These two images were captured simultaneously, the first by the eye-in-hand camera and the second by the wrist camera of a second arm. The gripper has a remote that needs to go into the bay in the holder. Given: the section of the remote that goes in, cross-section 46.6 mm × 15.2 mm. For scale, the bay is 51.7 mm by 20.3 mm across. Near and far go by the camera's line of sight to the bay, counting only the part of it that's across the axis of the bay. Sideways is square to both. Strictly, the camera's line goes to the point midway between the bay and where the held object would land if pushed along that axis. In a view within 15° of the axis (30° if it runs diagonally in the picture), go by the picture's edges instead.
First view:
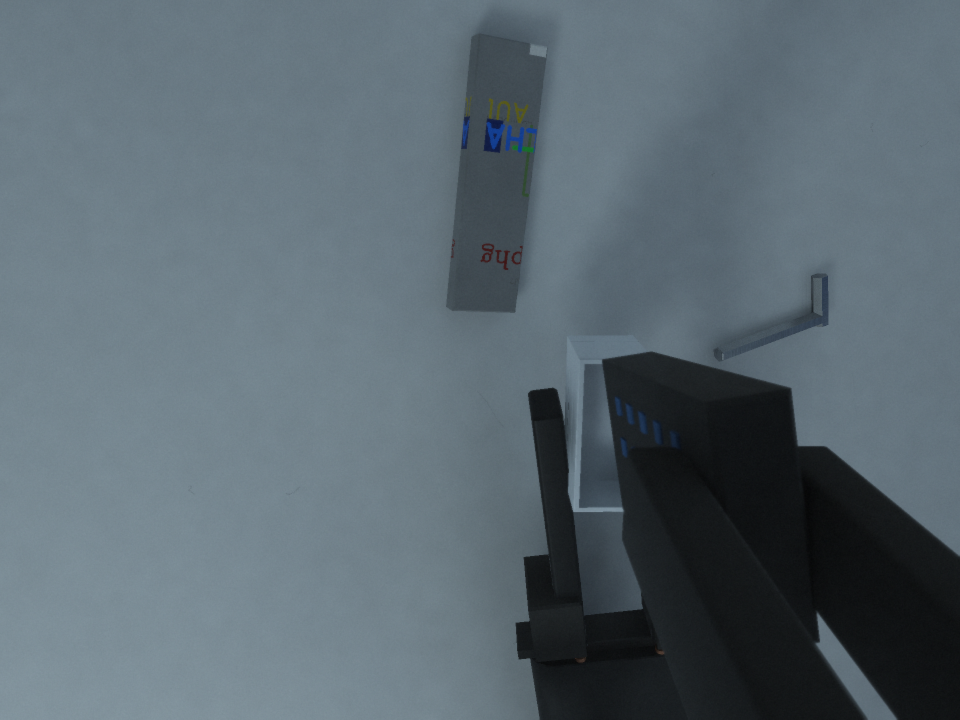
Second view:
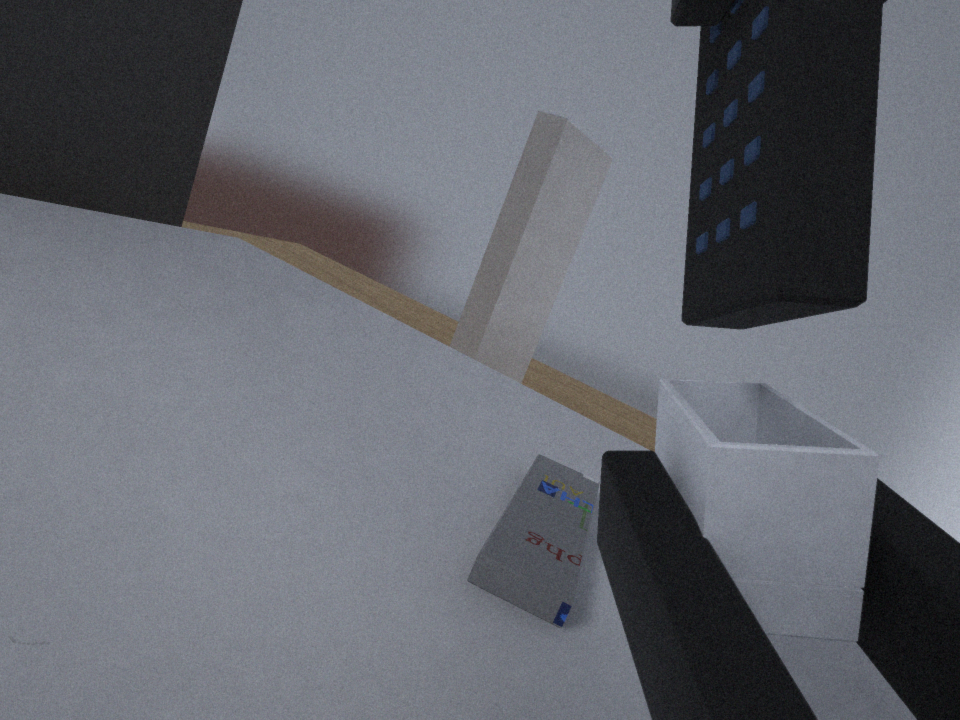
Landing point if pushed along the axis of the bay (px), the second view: x=750, y=397
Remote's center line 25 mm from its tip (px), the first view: x=661, y=449

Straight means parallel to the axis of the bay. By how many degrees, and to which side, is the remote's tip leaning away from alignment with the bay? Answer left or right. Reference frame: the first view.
7 degrees, left
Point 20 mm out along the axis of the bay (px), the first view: x=624, y=464
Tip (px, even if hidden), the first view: x=636, y=430

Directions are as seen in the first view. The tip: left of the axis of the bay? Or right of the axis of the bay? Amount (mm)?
Right, 7.8 mm

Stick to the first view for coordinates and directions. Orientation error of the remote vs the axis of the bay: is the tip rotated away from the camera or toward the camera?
Away
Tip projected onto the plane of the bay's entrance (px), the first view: x=624, y=411

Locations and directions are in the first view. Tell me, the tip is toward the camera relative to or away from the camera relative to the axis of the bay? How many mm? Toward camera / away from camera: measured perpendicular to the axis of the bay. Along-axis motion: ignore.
Toward, 6.7 mm

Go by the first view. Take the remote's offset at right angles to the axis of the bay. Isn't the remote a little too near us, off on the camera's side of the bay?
Yes
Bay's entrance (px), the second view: x=744, y=407

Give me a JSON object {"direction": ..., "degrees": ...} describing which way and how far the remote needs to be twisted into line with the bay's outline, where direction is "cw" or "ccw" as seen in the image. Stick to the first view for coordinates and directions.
{"direction": "cw", "degrees": 8}

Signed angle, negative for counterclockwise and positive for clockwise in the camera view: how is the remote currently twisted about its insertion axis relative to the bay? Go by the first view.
-8°
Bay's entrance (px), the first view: x=612, y=438

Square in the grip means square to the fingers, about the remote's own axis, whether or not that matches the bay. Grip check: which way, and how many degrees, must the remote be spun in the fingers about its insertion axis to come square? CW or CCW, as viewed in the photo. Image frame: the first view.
CW 8°

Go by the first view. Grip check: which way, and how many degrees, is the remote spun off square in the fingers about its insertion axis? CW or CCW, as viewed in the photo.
CCW 8°
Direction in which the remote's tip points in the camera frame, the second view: [-0.08, 1.00, -0.04]
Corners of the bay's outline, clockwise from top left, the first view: x=584, y=364, x=647, y=363, x=637, y=507, x=578, y=507
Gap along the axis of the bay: 16.3 mm
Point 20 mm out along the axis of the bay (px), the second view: x=752, y=301
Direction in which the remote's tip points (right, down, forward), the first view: [-0.03, -0.09, 1.00]
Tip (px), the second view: x=757, y=317
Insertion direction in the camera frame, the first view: [0.00, -0.29, 0.96]

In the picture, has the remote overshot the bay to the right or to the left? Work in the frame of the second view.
It has overshot to the right.
